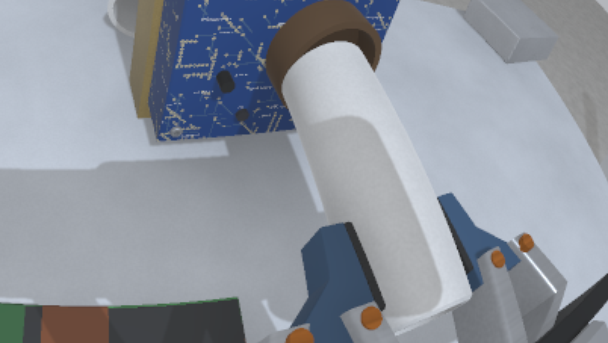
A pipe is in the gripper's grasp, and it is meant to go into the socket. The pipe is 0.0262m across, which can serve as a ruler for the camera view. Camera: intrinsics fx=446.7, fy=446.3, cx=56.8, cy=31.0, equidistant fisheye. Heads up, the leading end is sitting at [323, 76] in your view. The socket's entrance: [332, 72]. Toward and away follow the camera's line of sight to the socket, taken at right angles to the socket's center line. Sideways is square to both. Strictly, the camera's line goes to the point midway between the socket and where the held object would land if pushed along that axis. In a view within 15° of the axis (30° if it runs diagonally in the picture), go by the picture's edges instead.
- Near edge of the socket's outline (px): [314, 43]
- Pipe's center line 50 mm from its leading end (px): [391, 237]
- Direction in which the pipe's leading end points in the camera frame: [0.03, -0.65, 0.76]
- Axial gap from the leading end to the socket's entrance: 0.0015 m
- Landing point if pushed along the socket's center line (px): [321, 72]
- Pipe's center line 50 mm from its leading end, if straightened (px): [409, 225]
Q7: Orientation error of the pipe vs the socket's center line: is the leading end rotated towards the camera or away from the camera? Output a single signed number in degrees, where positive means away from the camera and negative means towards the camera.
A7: -1.4
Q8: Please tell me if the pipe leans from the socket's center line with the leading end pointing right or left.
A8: Right
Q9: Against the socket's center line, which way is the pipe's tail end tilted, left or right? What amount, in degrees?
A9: Left, 5.6 degrees
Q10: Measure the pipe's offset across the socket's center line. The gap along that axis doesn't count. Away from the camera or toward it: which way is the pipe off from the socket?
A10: toward
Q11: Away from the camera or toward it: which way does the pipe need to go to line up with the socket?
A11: away
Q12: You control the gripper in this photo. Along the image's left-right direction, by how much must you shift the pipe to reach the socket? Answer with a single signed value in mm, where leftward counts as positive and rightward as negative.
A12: -2.9 mm
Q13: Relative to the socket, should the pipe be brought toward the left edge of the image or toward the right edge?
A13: It should be brought toward the right edge.
